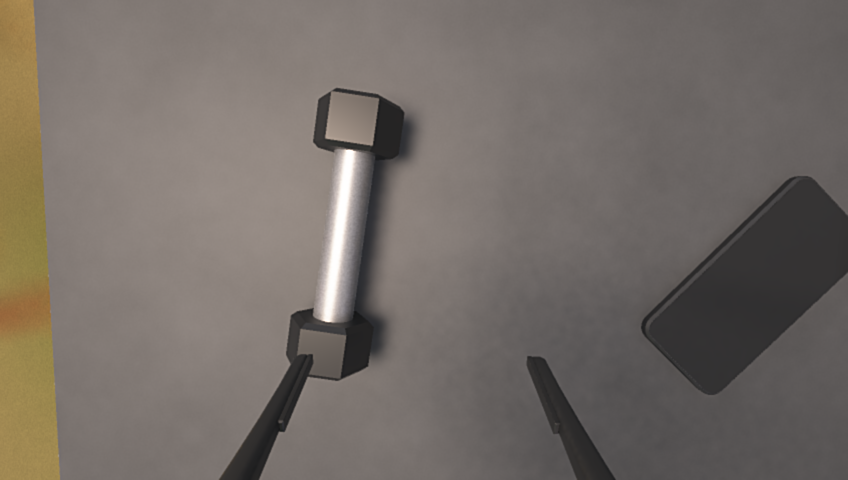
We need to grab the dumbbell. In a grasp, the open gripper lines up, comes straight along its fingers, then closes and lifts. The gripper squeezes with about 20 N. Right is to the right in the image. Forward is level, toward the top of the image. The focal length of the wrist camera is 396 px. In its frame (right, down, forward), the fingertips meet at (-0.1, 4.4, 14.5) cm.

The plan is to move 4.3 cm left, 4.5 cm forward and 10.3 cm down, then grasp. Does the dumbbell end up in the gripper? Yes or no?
Yes

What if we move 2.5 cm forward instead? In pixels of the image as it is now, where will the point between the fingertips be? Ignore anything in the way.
(420, 292)

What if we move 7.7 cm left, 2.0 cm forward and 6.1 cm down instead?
(270, 277)

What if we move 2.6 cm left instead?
(350, 359)

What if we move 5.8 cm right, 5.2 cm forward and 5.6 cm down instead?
(536, 214)

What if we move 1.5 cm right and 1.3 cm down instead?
(458, 346)

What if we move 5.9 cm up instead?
(419, 462)

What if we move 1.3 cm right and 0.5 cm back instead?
(454, 371)
